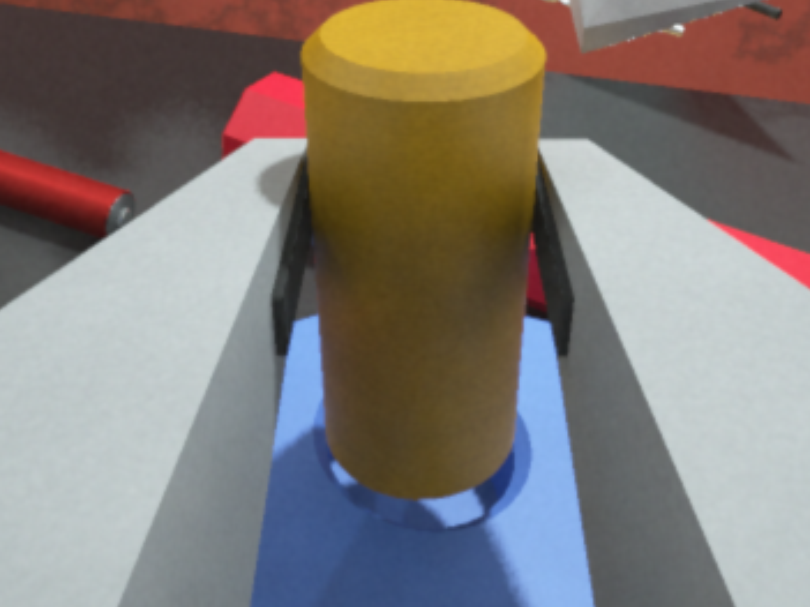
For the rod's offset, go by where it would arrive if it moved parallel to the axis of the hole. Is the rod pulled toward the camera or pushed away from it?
pulled
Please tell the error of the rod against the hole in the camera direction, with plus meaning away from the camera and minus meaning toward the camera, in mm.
-3.0 mm
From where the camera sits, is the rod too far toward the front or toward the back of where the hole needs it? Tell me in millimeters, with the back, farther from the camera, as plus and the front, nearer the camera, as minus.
-3.0 mm
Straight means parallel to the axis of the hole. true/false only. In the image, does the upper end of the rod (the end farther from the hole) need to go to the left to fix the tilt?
false
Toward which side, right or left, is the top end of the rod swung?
left
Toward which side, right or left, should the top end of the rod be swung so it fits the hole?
right
